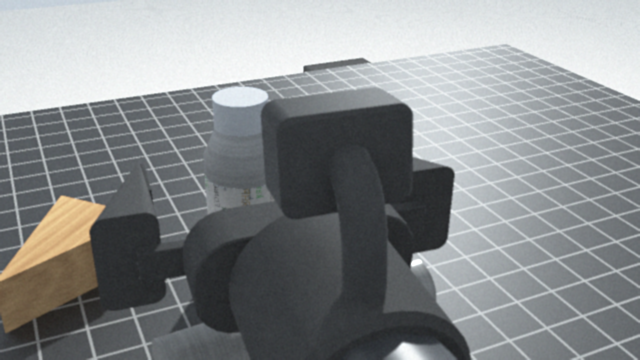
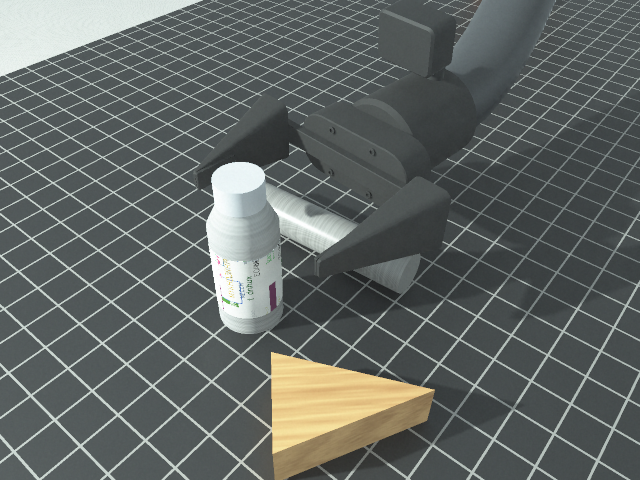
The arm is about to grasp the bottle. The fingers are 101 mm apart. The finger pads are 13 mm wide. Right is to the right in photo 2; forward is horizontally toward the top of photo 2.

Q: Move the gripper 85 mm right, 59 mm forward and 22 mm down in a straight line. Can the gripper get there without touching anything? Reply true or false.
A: true
